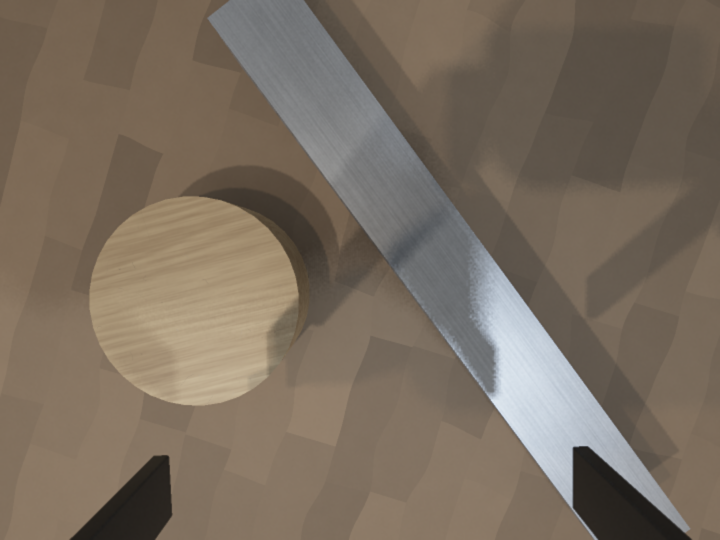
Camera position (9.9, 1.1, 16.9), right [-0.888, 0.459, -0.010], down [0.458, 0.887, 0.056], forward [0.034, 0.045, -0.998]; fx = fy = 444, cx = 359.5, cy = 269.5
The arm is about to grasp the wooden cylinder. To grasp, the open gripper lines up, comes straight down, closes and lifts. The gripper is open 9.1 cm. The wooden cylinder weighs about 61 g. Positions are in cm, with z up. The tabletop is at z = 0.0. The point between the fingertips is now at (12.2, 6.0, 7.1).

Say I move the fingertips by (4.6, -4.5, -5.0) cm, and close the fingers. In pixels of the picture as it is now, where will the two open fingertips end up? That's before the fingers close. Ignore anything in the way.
(55, 350) and (320, 344)

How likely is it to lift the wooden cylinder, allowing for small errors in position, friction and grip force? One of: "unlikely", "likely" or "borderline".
likely
